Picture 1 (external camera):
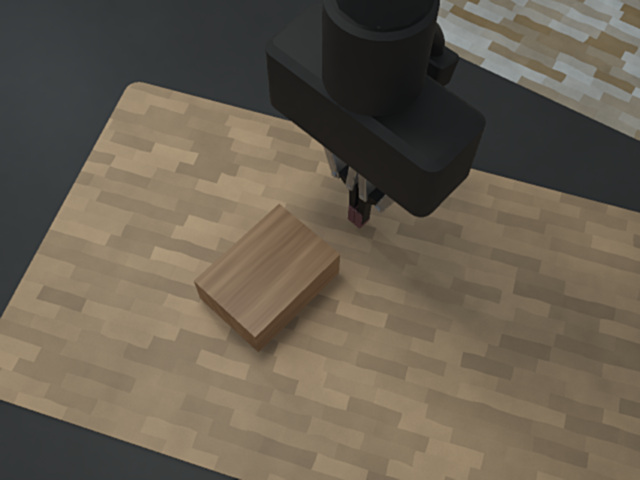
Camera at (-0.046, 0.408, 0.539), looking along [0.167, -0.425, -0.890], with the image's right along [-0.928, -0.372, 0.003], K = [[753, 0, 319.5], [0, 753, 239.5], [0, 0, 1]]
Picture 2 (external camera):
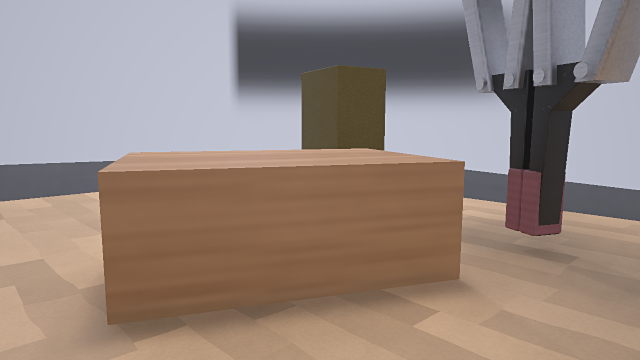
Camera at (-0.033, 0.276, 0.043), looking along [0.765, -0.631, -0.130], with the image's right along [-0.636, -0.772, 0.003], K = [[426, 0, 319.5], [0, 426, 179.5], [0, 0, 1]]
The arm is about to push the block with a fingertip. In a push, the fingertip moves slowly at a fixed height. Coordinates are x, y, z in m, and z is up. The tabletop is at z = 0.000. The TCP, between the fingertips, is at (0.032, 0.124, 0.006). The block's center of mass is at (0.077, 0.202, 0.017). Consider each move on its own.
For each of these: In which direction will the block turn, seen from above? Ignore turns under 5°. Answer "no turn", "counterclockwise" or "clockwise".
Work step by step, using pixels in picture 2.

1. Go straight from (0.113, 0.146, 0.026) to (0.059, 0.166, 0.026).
Center of mass: (277, 209)
Path: (335, 162) to (396, 176)
Looking along the push, its line passes 0.040 m left of the center of mass.
Pushing on the left turns it clockwise.
Answer: clockwise

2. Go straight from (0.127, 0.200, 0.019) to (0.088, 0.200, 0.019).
Center of mass: (277, 209)
Path: (213, 183) to (262, 195)
Looking along the push, its line passes 0.001 m left of the center of mass.
That leaves almost no lever to turn it.
Answer: no turn

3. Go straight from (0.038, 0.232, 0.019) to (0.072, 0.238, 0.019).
Center of mass: (277, 209)
Path: (259, 247) to (167, 222)
Looking along the push, its line passes 0.037 m left of the center of mass.
Pushing on the left turns it clockwise.
Answer: clockwise

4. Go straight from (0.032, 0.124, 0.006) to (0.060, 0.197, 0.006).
Center of mass: (277, 209)
Path: (532, 230) to (324, 250)
Looking along the push, its line passes 0.013 m left of the center of mass.
Pushing on the left turns it clockwise.
Answer: clockwise

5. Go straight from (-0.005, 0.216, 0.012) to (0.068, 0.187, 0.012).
Center of mass: (277, 209)
Path: (509, 337) to (330, 222)
Looking along the push, its line passes 0.017 m right of the center of mass.
Pushing on the right turns it counterclockwise.
Answer: counterclockwise

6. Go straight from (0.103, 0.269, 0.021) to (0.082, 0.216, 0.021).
Center of mass: (277, 209)
Path: (7, 210) to (229, 198)
The line of the push goes through the center of mass.
That leaves almost no lever to turn it.
Answer: no turn
